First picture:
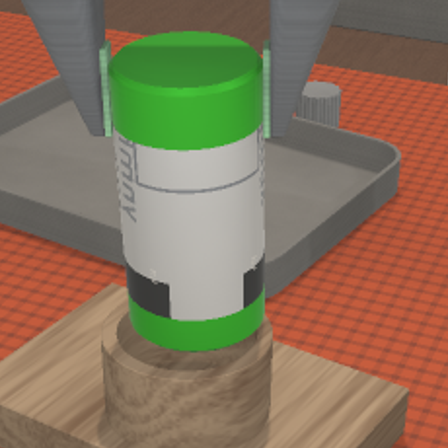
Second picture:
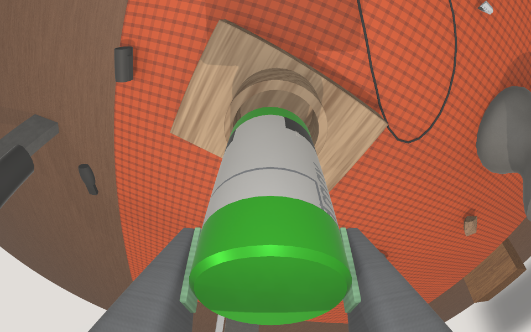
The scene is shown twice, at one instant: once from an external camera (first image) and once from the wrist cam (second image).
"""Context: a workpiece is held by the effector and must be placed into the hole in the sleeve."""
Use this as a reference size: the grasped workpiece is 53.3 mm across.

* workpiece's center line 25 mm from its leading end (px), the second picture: (270,165)
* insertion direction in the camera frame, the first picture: [-0.02, 0.79, 0.61]
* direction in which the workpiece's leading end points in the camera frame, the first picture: [0.01, 0.78, 0.63]
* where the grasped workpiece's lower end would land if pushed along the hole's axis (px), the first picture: (197,318)
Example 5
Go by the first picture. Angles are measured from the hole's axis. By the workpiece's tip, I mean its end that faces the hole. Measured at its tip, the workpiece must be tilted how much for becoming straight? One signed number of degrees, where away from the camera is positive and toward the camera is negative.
-2°
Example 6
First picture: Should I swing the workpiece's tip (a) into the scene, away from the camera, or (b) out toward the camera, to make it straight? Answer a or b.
b
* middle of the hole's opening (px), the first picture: (187,330)
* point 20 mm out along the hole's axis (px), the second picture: (275,147)
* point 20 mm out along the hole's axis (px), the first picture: (186,286)
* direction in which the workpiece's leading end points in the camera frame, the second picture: [0.00, -0.54, 0.84]
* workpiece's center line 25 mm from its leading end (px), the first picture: (194,261)
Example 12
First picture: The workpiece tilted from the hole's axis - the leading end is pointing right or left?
right
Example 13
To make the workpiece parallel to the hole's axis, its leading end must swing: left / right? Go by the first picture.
left
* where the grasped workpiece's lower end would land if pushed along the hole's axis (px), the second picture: (270,143)
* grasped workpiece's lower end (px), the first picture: (197,316)
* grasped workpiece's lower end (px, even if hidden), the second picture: (270,144)
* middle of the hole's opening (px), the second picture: (275,131)
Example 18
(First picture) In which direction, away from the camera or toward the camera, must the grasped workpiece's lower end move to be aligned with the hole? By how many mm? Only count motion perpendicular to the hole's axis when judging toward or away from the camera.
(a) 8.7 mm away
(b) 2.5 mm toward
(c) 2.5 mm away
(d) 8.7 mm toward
d
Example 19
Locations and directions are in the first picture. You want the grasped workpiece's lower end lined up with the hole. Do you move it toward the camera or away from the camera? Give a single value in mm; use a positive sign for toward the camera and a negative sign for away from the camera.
8.7
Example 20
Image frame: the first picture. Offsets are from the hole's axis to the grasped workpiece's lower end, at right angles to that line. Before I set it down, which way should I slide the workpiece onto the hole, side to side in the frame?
Left
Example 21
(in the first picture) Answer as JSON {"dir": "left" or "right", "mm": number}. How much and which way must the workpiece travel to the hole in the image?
{"dir": "left", "mm": 4.1}
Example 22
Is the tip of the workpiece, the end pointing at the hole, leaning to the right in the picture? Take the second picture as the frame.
No
